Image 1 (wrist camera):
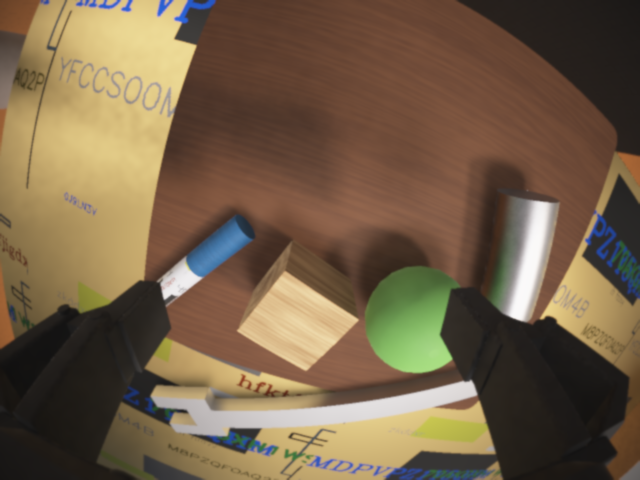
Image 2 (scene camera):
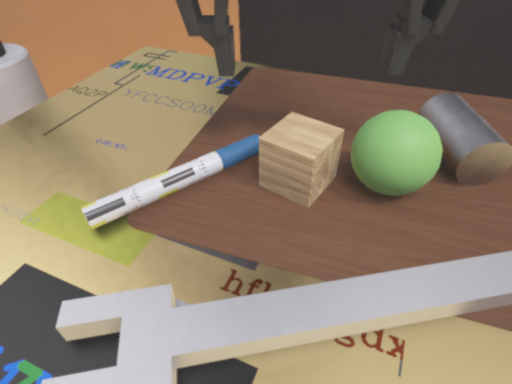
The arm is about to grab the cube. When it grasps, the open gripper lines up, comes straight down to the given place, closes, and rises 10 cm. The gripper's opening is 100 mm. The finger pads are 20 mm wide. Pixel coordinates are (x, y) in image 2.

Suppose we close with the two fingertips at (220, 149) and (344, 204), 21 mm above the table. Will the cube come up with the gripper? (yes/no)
yes
